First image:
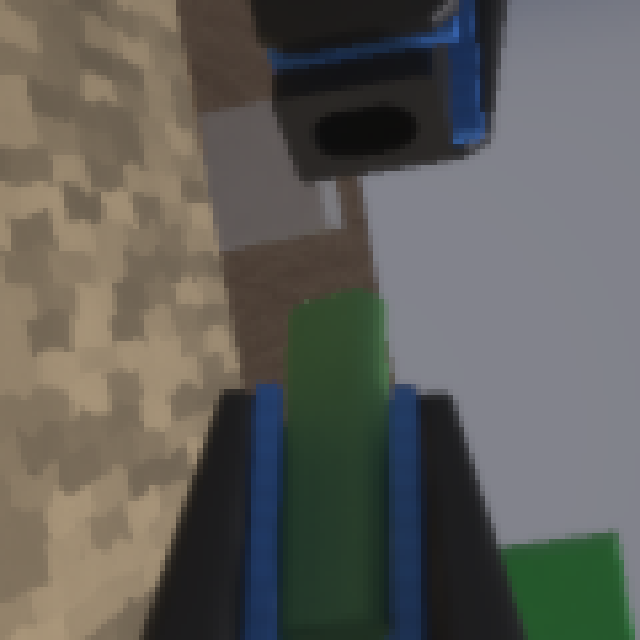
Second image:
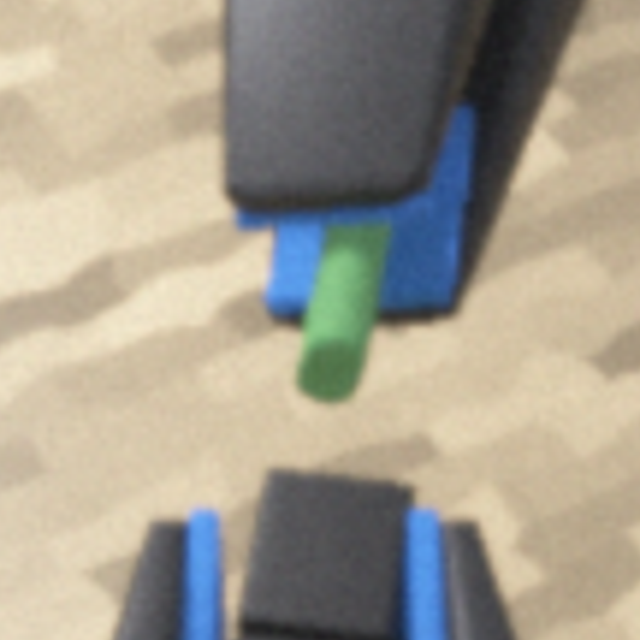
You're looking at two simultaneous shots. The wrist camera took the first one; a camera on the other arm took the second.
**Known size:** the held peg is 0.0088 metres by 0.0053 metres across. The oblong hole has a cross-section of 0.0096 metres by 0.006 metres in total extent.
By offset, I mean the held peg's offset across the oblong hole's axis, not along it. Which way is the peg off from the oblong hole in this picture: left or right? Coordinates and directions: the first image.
left
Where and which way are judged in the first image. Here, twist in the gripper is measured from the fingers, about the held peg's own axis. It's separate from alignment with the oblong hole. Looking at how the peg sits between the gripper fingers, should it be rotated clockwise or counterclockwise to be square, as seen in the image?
Clockwise
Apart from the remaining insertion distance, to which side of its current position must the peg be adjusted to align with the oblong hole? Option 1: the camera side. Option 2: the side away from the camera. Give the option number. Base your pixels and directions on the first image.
1
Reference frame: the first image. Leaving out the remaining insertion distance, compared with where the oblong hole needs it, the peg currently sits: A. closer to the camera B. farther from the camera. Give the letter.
B
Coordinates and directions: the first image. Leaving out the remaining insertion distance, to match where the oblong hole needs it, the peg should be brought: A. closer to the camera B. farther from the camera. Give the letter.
A
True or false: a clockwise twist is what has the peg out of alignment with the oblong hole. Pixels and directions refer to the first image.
False
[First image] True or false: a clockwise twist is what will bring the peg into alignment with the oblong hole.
True
